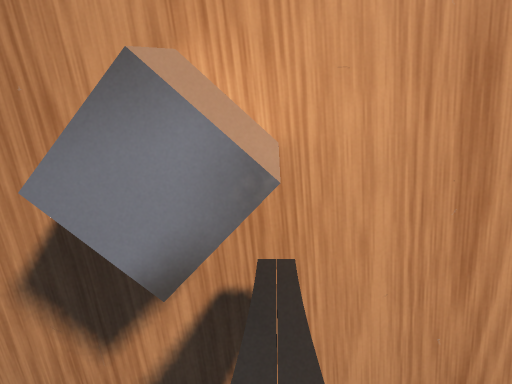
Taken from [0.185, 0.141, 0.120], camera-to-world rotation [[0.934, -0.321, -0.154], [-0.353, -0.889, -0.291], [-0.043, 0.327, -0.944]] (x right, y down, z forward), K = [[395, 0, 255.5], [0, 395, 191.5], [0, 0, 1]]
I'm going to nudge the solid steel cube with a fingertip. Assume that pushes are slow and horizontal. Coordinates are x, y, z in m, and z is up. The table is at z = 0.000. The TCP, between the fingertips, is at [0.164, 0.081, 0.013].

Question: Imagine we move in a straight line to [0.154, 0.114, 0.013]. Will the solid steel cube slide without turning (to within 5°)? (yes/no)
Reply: yes

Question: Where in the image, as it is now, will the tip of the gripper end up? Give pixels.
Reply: [206, 190]

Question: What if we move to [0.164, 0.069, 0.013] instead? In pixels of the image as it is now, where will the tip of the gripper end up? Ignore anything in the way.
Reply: [289, 305]

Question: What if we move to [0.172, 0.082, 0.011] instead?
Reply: [300, 260]

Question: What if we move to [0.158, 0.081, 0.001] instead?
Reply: [258, 261]

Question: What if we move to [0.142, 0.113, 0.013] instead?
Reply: [170, 206]
